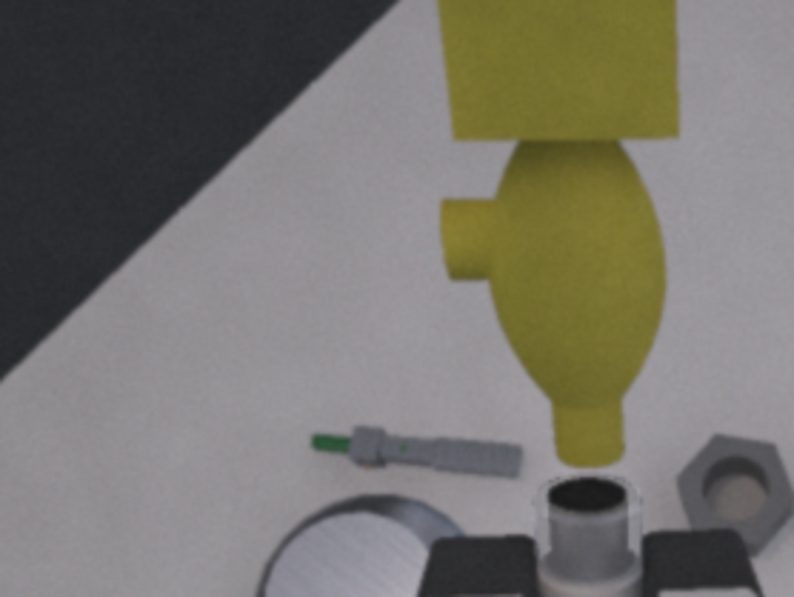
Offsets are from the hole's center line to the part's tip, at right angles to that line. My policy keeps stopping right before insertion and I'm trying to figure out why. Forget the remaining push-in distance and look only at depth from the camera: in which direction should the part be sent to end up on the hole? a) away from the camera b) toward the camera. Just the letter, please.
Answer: b

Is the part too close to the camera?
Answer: No.

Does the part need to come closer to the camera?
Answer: Yes.

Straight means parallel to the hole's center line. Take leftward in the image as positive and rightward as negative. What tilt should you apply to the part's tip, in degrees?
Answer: 2°

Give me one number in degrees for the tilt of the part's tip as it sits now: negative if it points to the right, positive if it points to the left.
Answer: -2°

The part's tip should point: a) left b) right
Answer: a
